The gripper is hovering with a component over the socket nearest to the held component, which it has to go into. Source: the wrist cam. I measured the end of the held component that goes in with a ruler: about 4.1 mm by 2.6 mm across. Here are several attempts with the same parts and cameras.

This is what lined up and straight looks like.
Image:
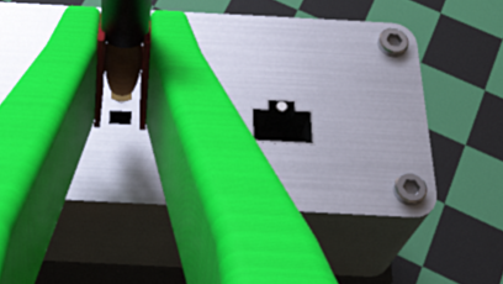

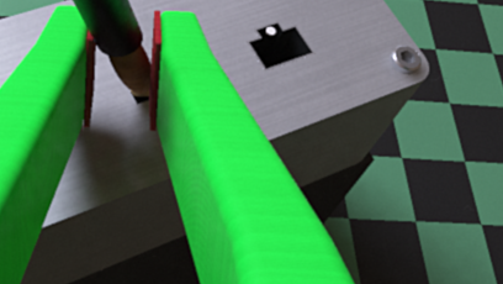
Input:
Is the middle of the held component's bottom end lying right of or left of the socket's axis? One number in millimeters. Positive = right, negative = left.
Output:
0.2
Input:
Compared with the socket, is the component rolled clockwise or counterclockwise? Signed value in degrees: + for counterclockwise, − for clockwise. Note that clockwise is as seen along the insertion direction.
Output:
-28.6

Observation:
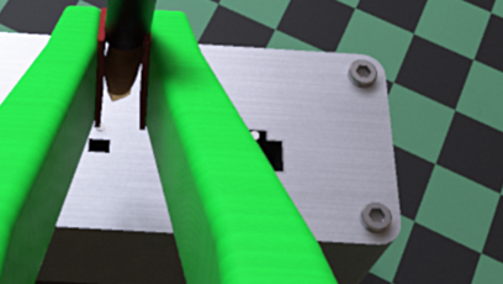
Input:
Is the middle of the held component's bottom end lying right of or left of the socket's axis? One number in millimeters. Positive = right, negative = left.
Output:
3.2
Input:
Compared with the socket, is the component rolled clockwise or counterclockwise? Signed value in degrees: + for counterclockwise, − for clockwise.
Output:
26.7

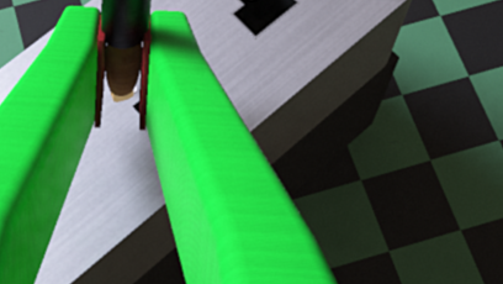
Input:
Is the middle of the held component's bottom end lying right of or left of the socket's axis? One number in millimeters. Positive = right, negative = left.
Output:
-4.7
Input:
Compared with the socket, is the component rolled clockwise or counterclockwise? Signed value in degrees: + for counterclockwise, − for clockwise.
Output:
-22.4

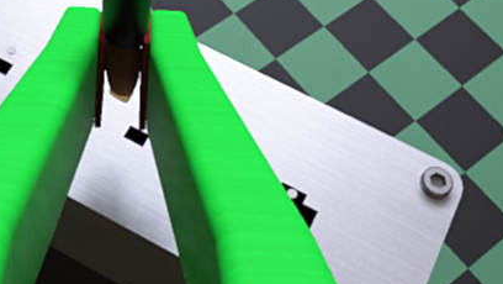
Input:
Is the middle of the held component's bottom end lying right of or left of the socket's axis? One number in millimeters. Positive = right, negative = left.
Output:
-3.6
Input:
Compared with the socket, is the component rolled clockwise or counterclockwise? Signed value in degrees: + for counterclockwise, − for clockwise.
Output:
-0.5

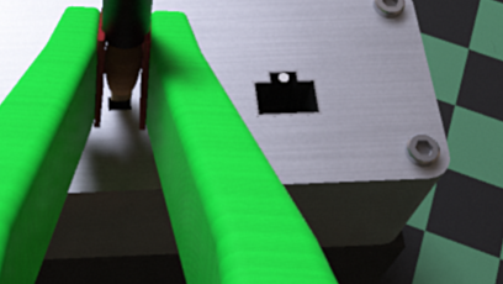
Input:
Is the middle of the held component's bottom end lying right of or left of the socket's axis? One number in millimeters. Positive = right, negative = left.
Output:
0.1
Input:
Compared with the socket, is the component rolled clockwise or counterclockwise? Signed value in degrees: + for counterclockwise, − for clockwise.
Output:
3.2

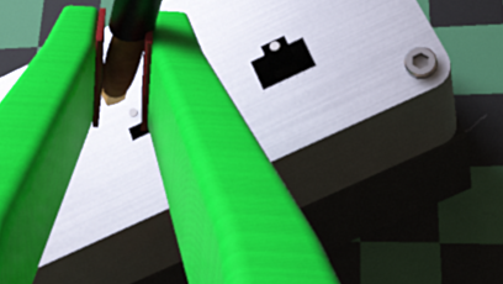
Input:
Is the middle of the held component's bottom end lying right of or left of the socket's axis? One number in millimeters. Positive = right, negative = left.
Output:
0.0
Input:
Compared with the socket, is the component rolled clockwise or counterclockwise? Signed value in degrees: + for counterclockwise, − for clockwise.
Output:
3.5

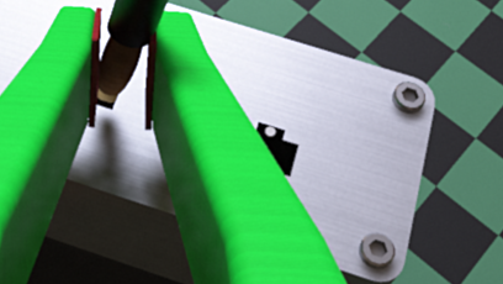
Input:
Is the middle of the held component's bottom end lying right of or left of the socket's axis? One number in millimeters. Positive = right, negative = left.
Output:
0.3
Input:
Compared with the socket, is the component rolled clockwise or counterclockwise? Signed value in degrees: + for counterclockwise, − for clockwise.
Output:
4.4
